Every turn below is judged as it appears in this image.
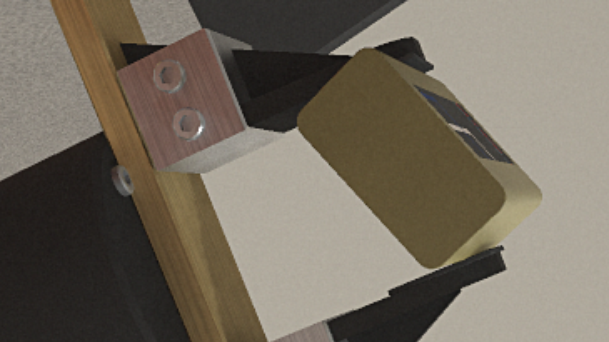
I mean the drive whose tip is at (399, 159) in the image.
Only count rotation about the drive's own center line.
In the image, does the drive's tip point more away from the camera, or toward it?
toward

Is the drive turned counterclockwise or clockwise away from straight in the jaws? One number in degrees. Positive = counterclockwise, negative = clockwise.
21
